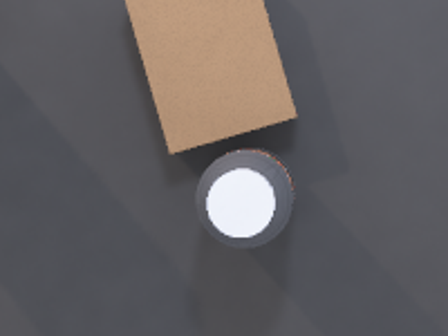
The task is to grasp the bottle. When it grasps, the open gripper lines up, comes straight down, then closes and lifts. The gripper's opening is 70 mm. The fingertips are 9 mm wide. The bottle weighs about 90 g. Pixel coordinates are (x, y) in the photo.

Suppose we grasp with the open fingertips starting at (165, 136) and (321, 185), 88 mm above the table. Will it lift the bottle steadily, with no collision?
No.
